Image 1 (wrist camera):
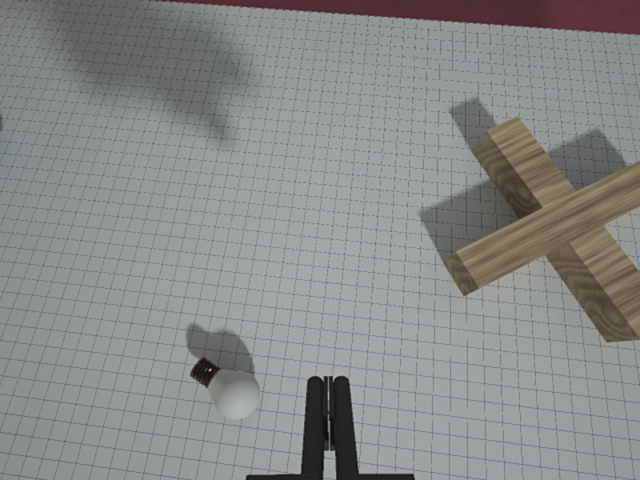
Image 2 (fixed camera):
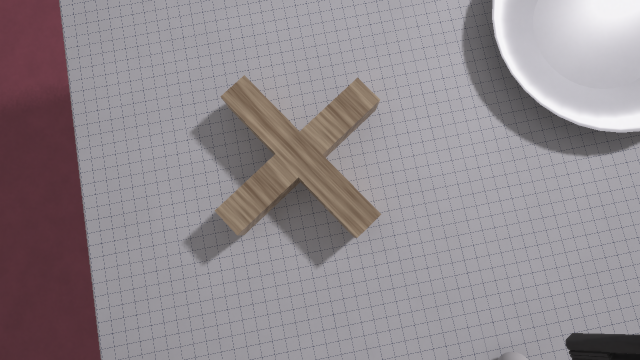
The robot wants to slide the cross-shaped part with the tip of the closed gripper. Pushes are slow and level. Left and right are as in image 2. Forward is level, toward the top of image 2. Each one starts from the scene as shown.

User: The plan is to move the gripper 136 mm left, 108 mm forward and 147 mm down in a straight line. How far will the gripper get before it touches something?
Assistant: About 153 mm

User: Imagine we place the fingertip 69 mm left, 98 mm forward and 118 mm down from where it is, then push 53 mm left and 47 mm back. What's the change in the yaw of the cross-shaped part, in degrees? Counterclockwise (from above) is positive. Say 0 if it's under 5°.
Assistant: -29

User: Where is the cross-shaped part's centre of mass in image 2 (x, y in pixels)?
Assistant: (300, 157)

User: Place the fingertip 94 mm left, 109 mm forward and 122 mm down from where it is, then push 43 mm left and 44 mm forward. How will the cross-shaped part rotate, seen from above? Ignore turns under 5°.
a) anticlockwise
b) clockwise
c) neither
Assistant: a

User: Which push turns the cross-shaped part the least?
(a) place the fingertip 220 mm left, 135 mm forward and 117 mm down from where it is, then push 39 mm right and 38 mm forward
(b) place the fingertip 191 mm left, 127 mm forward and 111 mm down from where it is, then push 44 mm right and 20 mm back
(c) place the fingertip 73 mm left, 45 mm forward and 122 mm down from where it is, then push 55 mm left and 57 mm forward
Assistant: (c)

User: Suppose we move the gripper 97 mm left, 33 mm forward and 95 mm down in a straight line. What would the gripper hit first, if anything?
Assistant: Nothing
